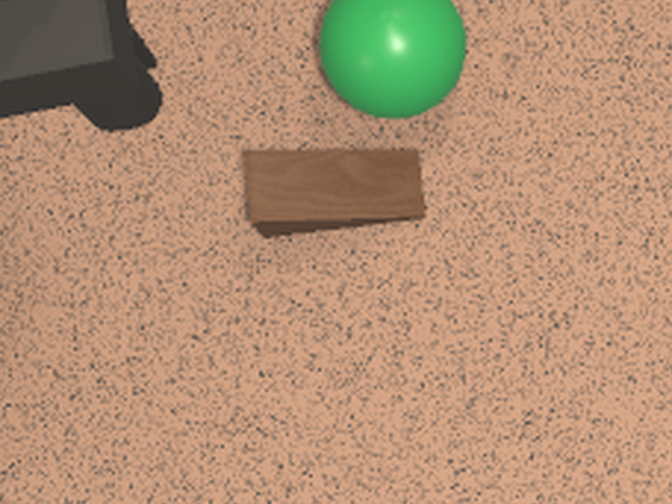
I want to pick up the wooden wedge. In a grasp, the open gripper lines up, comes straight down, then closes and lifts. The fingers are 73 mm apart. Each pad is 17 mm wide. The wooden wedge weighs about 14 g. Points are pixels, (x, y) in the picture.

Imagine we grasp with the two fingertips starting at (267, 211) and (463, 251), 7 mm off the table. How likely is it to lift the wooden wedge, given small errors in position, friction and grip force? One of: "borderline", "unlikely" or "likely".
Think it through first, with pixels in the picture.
Way in: a finger hits the wooden wedge at (250, 181).
Answer: unlikely
